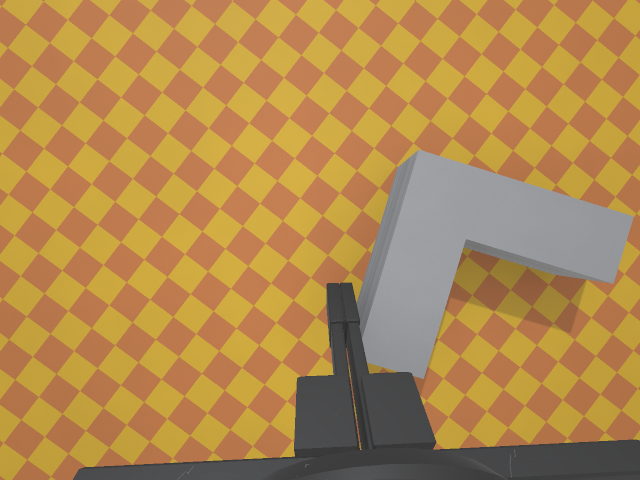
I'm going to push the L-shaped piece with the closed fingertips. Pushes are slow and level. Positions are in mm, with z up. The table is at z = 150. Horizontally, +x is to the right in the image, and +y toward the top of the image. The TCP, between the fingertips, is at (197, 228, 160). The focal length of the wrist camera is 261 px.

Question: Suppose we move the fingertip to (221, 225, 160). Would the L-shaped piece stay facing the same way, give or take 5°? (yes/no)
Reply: no

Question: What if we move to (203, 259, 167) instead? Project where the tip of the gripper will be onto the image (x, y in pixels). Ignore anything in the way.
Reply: (355, 222)

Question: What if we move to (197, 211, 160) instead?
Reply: (339, 335)

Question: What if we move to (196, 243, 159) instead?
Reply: (336, 262)
